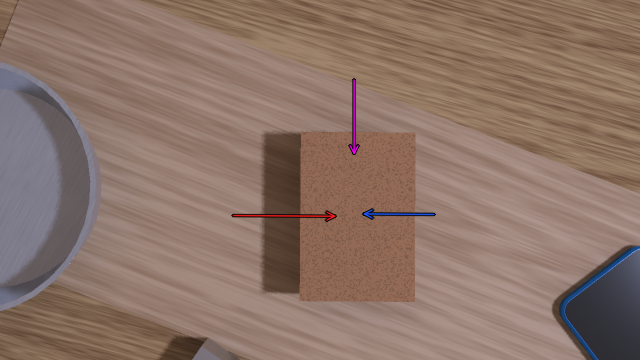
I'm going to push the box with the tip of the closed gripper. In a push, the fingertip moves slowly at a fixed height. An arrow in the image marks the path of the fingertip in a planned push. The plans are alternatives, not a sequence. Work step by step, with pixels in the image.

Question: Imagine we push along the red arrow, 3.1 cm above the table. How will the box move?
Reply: Center of mass: (356, 215)
Path: (233, 215) to (334, 216)
The line of the push goes through the center of mass.
That leaves almost no lever to turn it.
Answer: It slides along with almost no turn.

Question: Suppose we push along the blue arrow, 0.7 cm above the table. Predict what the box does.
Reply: Center of mass: (356, 215)
Path: (434, 214) to (364, 213)
Looking along the push, its line passes 0.1 cm right of the center of mass.
That leaves almost no lever to turn it.
Answer: It slides along with almost no turn.
